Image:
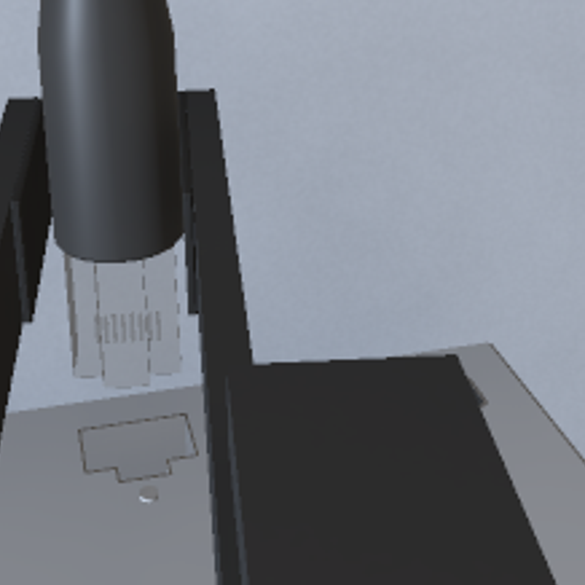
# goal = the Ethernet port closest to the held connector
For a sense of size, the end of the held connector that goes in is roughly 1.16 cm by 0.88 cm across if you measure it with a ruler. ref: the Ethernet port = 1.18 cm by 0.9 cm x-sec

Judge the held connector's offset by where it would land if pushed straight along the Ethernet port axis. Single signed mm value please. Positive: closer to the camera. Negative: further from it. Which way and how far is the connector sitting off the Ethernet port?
-4.0
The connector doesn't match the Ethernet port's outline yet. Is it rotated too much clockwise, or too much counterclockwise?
It's rotated too much clockwise.
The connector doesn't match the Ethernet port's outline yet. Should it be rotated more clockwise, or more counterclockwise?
It should be rotated more counterclockwise.
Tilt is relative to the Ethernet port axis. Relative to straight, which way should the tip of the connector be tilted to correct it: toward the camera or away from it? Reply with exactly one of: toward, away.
away
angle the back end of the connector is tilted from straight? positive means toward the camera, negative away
-4°
